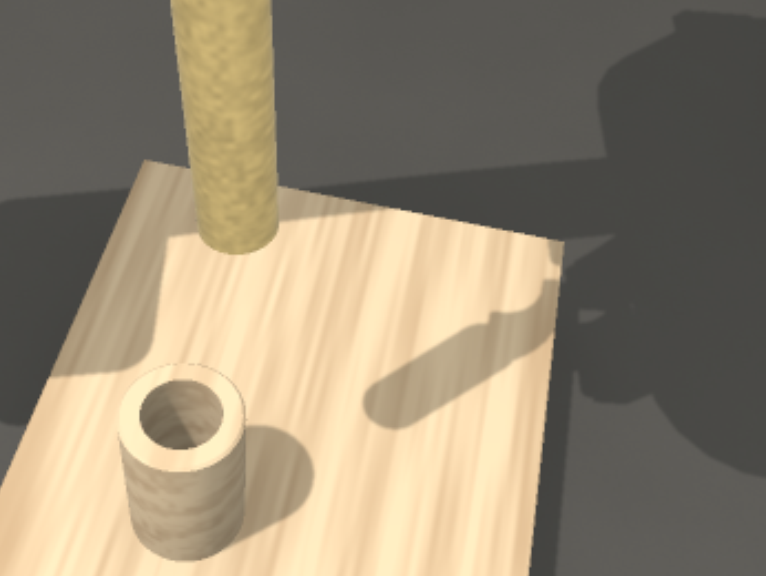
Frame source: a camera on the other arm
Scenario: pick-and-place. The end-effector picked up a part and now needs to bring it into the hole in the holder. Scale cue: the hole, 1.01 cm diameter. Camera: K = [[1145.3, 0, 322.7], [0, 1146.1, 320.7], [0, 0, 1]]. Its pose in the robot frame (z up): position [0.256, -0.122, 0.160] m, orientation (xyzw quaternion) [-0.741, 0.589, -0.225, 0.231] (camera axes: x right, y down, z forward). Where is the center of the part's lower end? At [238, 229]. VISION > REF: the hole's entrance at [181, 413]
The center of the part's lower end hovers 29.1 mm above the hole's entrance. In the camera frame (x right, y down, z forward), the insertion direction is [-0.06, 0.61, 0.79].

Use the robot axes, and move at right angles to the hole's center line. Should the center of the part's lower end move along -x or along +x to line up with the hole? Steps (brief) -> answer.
Move right ≈ -6.9 mm, along [0.29, -0.96, 0.00]
Move farther from the camera ≈ -3.5 mm, along [0.96, 0.29, 0.00]
x: -6.9 × 0.29 + -3.5 × 0.96 = -5.4 mm
Answer: -x
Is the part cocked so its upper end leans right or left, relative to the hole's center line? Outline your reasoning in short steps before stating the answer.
Leading end at [238, 229]
20 mm back along its center line: [227, 78]
If it were straight, that would be at [239, 78]
The difference has a component of 12.4 px left
At about 11.23 px/mm, that's 12.4 / 11.23 = 1.1 mm
Its upper end leans asin(1.1 / 20) = 3° that way, so its leading end points right
Answer: Left
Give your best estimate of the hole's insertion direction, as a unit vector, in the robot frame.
[0.00, 0.00, -1.00]
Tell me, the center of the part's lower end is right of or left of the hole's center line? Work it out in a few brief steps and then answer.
Leading end at [238, 229], hole at [181, 413]
Gap along the axis ≈ 29.1 mm
Pushed straight in, it lands at [237, 387]
Its miss has a component of 57.1 px right
Scale that way ≈ 8.24 px/mm
Offset = 57.1 / 8.24 = 6.9 mm
Answer: Right
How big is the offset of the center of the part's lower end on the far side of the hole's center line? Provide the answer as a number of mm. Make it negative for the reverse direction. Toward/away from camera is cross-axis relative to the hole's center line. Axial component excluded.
+3.5
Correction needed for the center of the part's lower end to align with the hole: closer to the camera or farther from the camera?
Closer
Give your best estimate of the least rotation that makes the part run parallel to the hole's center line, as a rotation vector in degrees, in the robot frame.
[3, 1, 0]
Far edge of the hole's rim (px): [181, 379]
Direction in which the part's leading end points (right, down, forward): [-0.01, 0.61, 0.79]
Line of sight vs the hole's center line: 33 degrees
